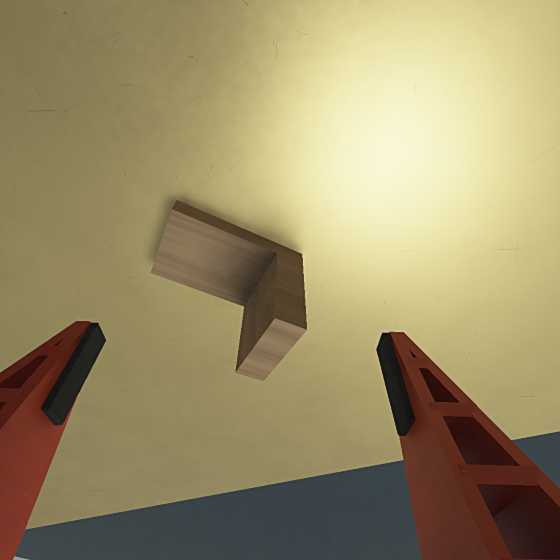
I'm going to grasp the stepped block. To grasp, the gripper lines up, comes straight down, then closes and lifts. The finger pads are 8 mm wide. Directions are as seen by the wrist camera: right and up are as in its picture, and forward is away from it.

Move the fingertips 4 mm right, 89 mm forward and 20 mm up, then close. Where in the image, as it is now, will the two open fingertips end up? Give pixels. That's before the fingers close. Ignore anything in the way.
[191, 271] and [340, 277]

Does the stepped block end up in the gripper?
Yes.

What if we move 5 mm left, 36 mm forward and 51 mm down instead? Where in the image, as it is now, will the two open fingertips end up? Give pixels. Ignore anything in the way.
[136, 439] and [341, 445]

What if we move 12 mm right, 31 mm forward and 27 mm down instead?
[172, 387] and [385, 394]
